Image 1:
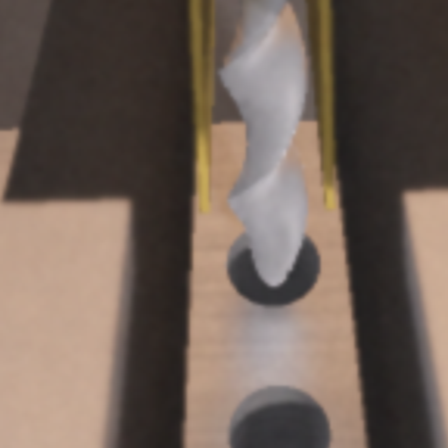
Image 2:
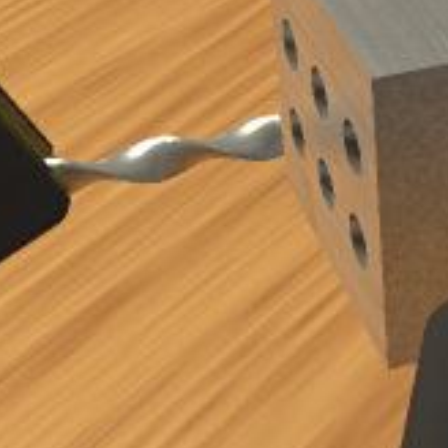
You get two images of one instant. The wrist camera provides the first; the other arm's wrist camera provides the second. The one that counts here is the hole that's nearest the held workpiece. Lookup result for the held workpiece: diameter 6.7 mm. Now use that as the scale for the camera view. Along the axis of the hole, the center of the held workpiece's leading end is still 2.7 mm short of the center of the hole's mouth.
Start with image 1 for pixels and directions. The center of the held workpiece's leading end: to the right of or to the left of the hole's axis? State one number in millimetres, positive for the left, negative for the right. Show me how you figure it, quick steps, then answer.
Leading end at (269, 251), hole at (273, 264)
Gap along the axis ≈ 2.7 mm
Pushed straight in, it lands at (269, 269)
Its miss has a component of 3.7 px to the left
Scale that way ≈ 11.66 px/mm
Offset = 3.7 / 11.66 = 0.3 mm
Final answer: 0.3

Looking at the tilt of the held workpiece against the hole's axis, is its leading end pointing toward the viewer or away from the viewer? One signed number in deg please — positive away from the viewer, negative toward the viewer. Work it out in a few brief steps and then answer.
Leading end at (269, 251)
30 mm back along its center line: (261, 24)
If it were straight, that would be at (261, 22)
The difference has a component of 2.3 px toward the viewer
At about 10.6 px/mm, that's 2.3 / 10.6 = 0.2 mm
Its rear end leans asin(0.2 / 30) = 0° that way
Final answer: 0

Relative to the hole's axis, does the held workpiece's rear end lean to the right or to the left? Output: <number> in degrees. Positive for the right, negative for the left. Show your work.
Leading end at (269, 251)
30 mm back along its center line: (261, 24)
If it were straight, that would be at (261, 22)
The difference has a component of 0.4 px to the left
At about 13.54 px/mm, that's 0.4 / 13.54 = 0.0 mm
Its rear end leans asin(0.0 / 30) = 0° that way
Final answer: 0
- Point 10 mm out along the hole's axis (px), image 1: (271, 196)
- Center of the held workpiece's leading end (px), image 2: (280, 135)
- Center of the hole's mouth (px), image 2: (297, 134)
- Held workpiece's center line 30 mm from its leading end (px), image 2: (80, 175)
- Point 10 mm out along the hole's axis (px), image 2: (233, 147)
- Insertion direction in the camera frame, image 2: [0.93, -0.22, 0.30]
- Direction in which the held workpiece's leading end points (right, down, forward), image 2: [0.93, -0.21, 0.31]
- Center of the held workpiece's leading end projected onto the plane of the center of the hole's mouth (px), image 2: (297, 132)
